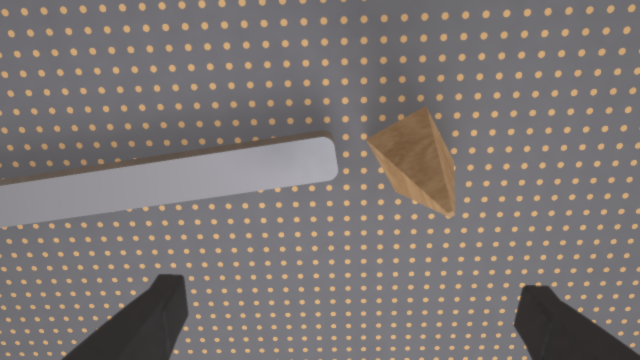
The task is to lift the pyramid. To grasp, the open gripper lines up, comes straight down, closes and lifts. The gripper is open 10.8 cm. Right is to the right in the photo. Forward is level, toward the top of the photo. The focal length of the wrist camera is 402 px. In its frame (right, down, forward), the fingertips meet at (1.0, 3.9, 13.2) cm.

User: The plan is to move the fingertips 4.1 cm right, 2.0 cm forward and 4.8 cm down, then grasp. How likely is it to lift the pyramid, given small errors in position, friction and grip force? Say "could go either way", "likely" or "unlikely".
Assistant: likely

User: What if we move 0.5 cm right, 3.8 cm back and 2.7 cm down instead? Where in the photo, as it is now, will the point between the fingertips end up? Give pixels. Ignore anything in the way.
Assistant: (358, 334)

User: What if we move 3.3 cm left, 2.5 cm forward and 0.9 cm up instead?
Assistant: (240, 248)

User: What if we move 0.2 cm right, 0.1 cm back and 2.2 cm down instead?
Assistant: (353, 266)

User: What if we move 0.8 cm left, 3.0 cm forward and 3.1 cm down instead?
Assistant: (327, 181)

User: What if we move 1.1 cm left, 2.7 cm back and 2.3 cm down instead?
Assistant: (320, 319)

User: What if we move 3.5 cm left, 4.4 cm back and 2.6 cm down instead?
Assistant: (262, 346)
